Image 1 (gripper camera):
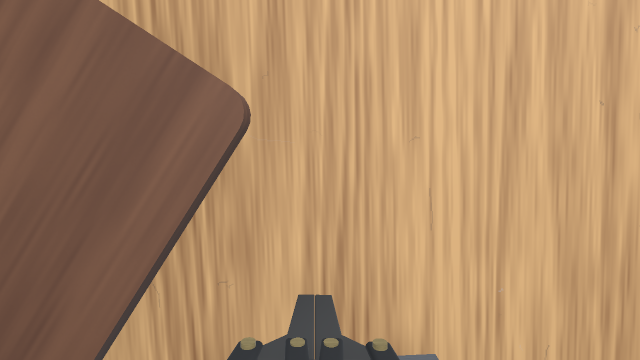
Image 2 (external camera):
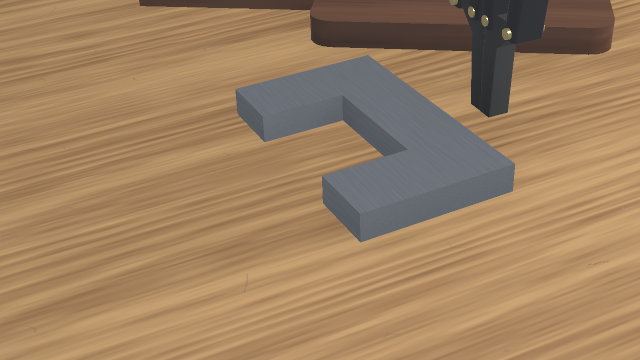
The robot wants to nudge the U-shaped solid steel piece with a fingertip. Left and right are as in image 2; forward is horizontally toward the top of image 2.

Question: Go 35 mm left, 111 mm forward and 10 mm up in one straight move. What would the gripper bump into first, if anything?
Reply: The cutting board
